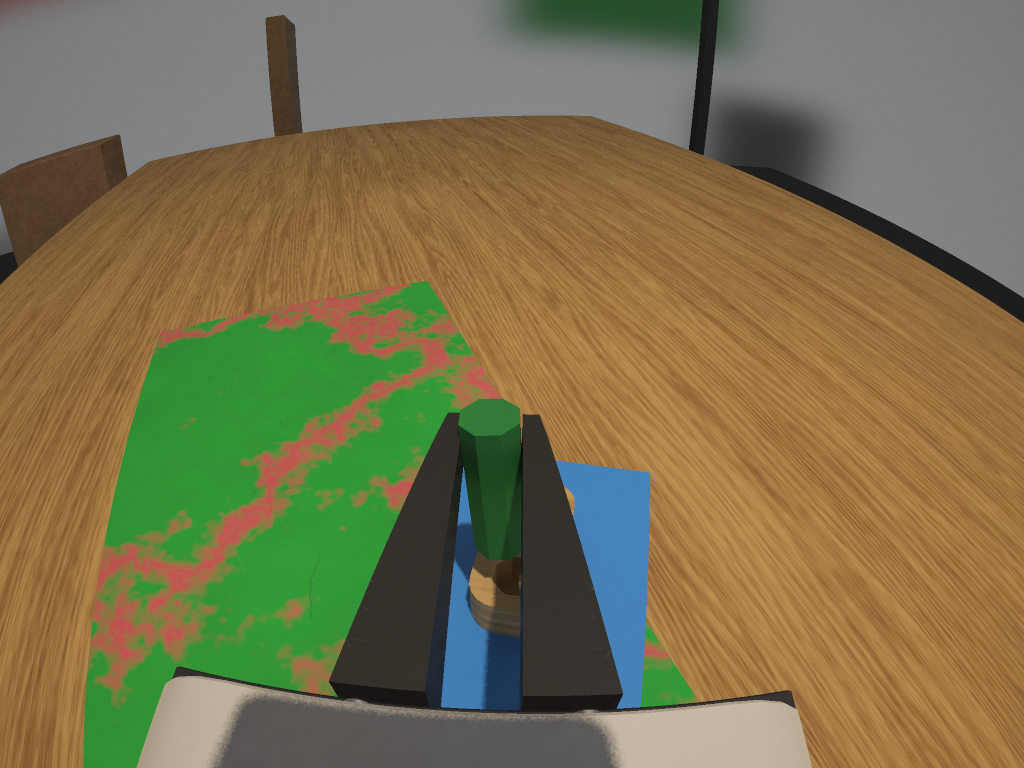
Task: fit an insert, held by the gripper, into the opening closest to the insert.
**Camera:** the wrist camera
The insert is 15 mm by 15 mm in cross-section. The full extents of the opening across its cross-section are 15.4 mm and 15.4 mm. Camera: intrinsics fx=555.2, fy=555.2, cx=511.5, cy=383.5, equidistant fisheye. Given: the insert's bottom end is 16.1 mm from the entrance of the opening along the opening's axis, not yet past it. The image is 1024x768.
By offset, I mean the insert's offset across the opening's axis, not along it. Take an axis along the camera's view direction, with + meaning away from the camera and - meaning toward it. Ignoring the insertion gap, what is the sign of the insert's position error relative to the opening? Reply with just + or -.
+

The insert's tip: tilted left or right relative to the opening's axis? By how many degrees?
4 deg right

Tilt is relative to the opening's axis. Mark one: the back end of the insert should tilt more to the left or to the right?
right

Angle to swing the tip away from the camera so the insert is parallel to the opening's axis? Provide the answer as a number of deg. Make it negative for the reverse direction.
1

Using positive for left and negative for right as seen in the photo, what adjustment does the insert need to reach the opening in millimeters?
-5.6 mm

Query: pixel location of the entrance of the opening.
(517, 574)

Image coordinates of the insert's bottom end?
(500, 540)

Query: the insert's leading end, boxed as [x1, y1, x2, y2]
[475, 522, 525, 560]

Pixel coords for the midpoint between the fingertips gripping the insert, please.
(493, 426)

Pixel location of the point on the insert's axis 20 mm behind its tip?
(496, 494)

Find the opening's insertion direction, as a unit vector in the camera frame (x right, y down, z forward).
[-0.02, 0.82, 0.57]

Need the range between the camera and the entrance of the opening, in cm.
18.2 cm

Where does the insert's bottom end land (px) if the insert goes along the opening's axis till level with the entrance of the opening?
(500, 571)

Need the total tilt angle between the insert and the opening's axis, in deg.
4
